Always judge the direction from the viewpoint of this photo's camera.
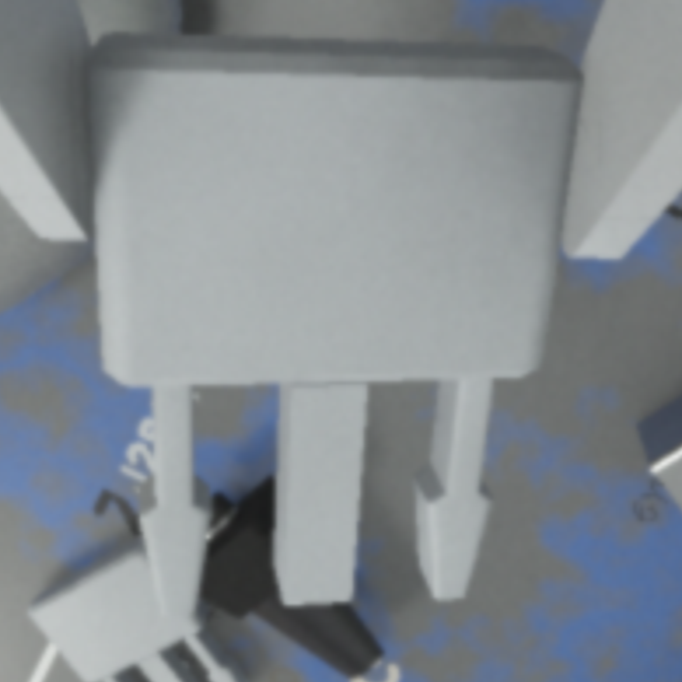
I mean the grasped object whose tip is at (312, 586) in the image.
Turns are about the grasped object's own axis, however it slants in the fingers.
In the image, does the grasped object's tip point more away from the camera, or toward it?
Away
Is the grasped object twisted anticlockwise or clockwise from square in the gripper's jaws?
Anticlockwise
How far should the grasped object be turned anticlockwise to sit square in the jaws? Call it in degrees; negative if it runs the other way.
-11
